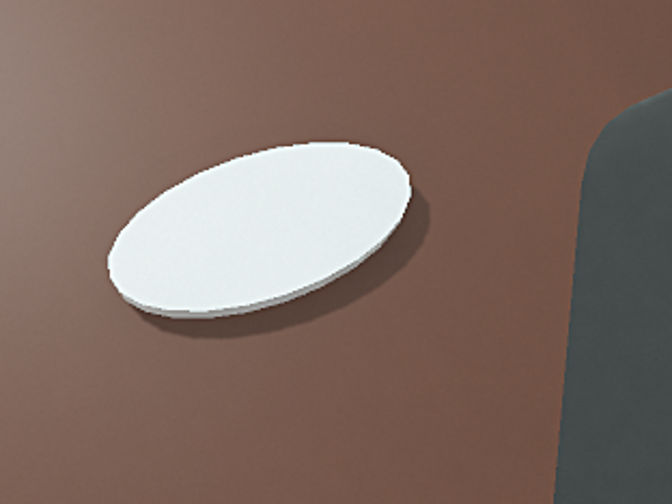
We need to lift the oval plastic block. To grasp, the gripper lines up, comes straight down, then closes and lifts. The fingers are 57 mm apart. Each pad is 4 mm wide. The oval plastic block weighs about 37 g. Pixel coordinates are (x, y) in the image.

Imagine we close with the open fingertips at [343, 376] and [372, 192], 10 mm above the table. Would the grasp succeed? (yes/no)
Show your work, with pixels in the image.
Way in: a finger hits the oval plastic block at [368, 188].
Answer: no
